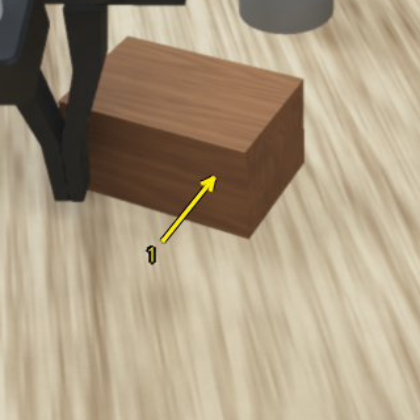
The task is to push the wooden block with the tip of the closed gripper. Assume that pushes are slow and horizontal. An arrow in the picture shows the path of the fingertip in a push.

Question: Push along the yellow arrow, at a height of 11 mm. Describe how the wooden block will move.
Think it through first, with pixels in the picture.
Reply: The push goes from (163, 240) to (213, 178).
In the picture, it goes mostly up.
The center of mass is at (185, 132). Projected to the push's height, it's at (187, 154).
The push's line passes right of the center of mass.
Pushing up, right of the center of mass, turns it counterclockwise.
Answer: It slides, and turns counterclockwise by about 25° (seen from above).
